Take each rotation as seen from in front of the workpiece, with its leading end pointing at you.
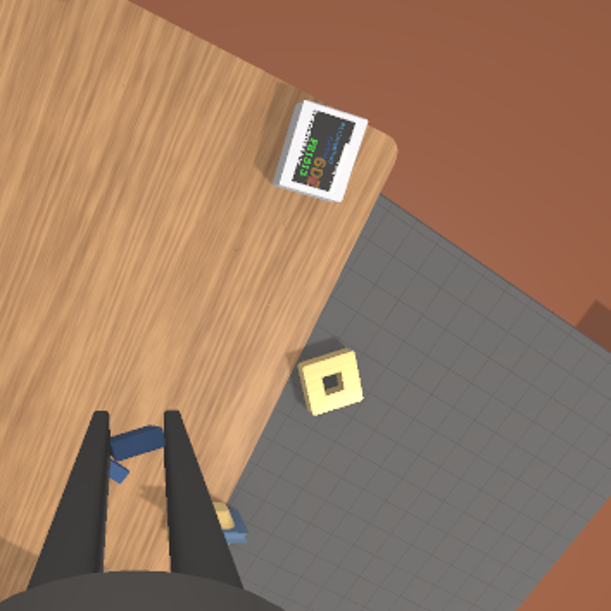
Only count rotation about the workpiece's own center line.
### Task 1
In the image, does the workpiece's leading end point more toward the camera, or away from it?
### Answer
Away
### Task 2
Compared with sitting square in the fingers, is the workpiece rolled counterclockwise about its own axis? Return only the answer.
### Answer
No
